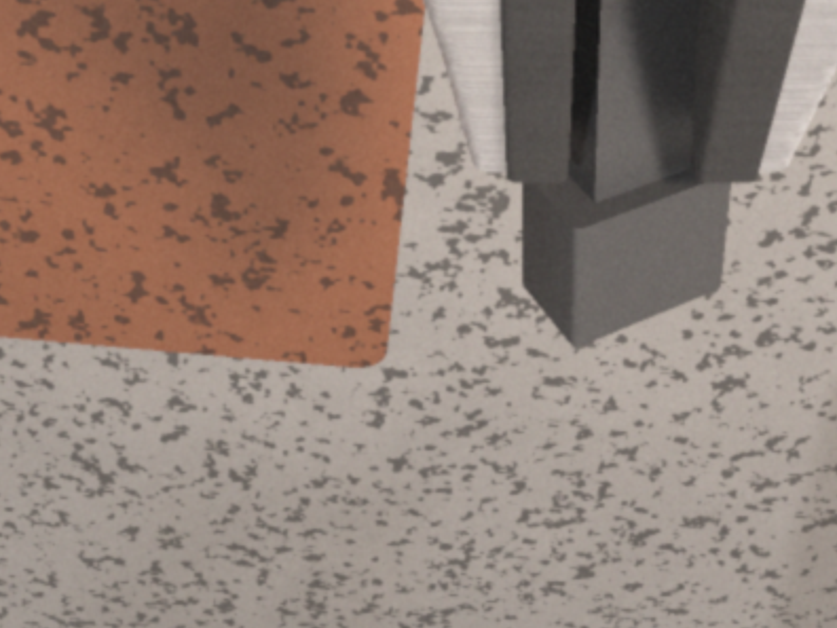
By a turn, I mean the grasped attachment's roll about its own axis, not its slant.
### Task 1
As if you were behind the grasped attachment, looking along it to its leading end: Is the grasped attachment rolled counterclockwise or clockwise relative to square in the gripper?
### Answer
counterclockwise
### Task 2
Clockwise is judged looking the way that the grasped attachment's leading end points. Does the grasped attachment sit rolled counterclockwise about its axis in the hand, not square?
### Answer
yes
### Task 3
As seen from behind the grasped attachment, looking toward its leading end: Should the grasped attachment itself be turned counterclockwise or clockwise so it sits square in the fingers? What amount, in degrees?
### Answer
clockwise, 30 deg
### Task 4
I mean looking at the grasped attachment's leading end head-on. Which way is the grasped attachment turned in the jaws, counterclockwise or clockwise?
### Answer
clockwise
